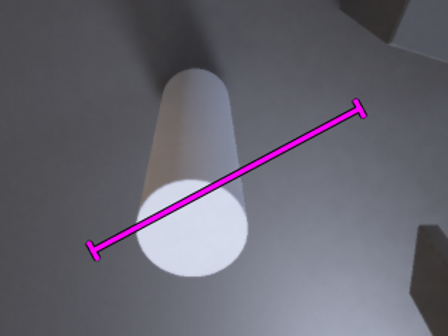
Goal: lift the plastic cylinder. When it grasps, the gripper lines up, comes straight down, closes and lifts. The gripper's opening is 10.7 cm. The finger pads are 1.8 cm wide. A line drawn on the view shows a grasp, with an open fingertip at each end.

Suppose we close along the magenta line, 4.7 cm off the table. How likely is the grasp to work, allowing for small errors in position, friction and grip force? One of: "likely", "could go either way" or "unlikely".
likely
